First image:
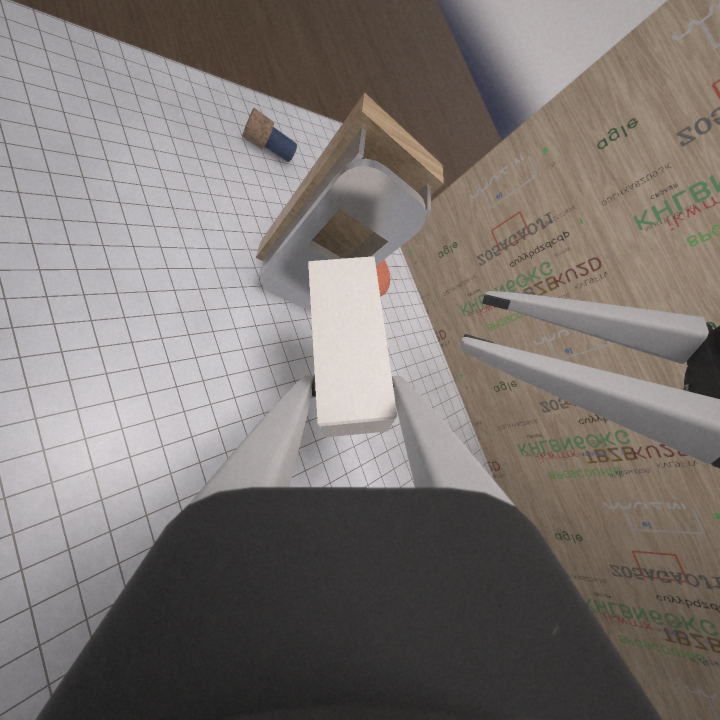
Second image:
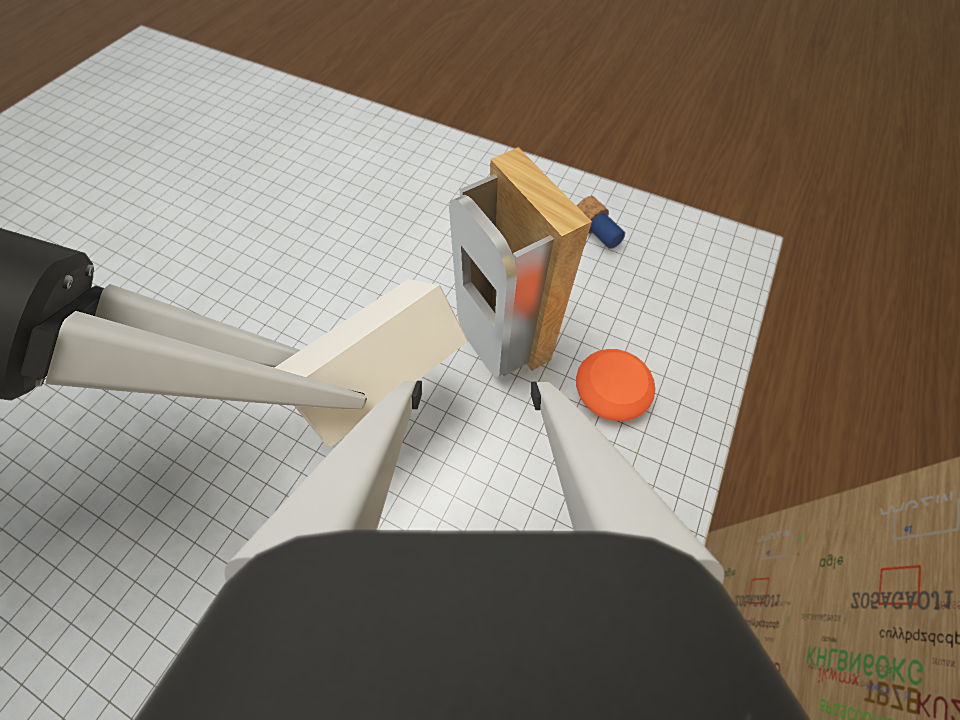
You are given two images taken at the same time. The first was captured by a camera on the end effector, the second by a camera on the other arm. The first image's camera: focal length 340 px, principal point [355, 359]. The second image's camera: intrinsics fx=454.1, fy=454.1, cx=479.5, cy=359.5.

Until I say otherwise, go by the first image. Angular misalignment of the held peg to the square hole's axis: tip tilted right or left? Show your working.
Tip at [342, 276]
50 mm back along its center line: [349, 351]
If it were straight, that would be at [333, 347]
The difference has a component of 16.7 px right
At about 1.79 px/mm, that's 16.7 / 1.79 = 9.3 mm
Its rear end leans asin(9.3 / 50) = 11° that way, so its tip points left
=> Left

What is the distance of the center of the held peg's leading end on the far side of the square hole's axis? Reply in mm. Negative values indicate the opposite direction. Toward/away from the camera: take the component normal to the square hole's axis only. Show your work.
The first image: tip at [342, 276], square hole at [347, 243]
The second image: tip at [438, 308], square hole at [478, 287]
Let g be the gap along the axis, d the offset away from the first image's camera, and s the offset to the right in the first image
s ≈ -0.5 mm
In the first image it looks 19.8 mm out along the axis: 0.71 g + 0.71 d = 19.8
In the second image it looks 0.6 mm across the axis (down is positive): 0.89 d + 0.45 s = 0.6
Solving: g = 27.0 mm, d = 0.9 mm
=> 0.9

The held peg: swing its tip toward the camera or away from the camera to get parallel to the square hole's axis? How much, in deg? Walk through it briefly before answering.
If it were straight, the held peg would be seen about 50° from end-on
It's seen about 55° from end-on
Its rear end leans 55 - 50 = 5° away from the camera, so its tip points toward the camera
=> Away, 5°

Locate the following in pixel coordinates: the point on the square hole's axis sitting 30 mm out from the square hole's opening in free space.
[342, 279]

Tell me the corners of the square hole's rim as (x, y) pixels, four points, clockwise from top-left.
[339, 208], [388, 241], [353, 271], [307, 245]

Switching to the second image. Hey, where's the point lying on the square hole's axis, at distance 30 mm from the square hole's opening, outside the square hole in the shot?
[433, 309]

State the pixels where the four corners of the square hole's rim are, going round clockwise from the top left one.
[460, 244], [496, 290], [494, 328], [463, 285]

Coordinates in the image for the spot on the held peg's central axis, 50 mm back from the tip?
[368, 359]

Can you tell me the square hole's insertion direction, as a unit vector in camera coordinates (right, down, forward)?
[0.85, -0.46, 0.25]

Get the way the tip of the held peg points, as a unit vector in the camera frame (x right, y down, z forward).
[0.73, -0.59, 0.35]

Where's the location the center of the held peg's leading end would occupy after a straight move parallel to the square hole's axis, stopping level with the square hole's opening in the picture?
[478, 289]

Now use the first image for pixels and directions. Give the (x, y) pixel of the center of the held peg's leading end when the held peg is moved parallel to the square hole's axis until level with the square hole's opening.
[346, 244]

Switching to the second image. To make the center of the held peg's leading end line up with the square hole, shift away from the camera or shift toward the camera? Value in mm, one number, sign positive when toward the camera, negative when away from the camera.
0.8

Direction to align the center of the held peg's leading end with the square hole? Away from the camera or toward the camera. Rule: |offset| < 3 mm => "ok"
ok
